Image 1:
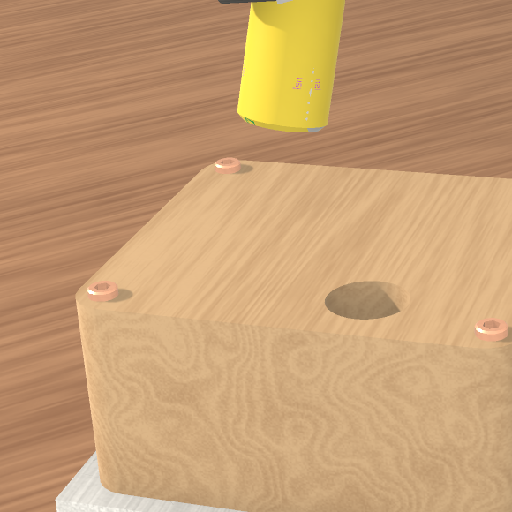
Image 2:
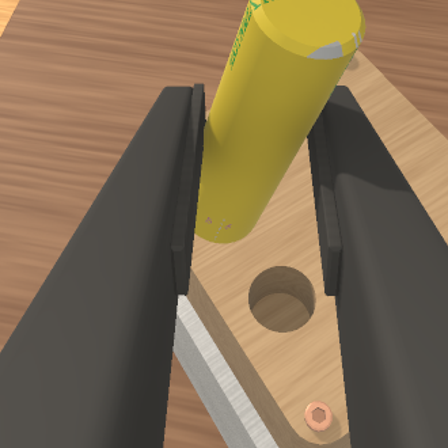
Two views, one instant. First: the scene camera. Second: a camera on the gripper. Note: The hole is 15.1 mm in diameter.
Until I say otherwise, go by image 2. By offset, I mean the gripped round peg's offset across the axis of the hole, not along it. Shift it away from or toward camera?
Toward
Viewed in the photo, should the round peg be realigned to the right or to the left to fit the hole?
Right
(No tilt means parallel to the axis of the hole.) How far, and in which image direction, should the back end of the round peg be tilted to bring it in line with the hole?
15° to the left
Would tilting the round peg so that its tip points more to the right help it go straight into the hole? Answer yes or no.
yes
